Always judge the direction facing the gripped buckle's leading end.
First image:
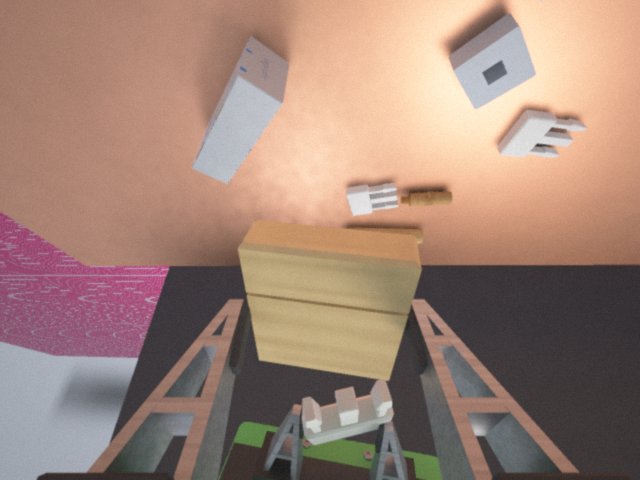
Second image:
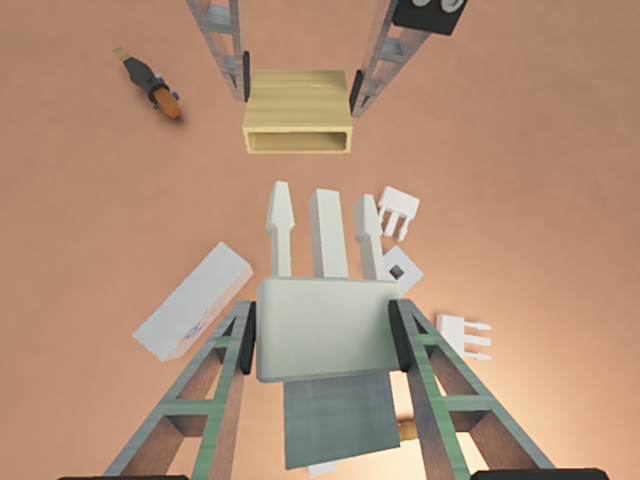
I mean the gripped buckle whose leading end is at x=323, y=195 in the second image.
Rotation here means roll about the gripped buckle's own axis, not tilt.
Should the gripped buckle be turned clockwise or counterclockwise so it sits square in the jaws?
Clockwise
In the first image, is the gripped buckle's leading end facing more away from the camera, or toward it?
Toward
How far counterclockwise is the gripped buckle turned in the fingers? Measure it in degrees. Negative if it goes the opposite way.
20
